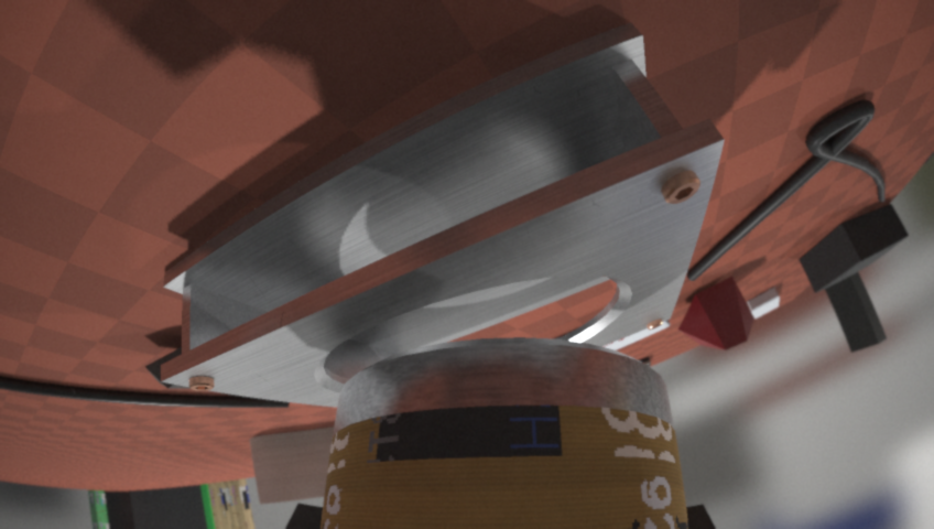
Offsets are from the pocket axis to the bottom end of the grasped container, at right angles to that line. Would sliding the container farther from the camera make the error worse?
No
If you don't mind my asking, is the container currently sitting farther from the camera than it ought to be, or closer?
closer
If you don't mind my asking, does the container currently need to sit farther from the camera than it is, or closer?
farther
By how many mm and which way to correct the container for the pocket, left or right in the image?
1.7 mm left
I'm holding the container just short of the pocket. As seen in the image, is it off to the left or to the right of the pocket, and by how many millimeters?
To the right, 1.7 mm
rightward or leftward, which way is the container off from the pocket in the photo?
rightward
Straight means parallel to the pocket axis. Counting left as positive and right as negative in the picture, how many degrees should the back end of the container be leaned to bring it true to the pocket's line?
-14°
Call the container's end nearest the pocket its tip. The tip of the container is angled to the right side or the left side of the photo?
It is angled to the right side.
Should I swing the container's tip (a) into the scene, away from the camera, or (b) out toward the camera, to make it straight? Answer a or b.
b
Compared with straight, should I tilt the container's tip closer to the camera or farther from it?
Closer to the camera.
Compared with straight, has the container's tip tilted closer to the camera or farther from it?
Farther from the camera.
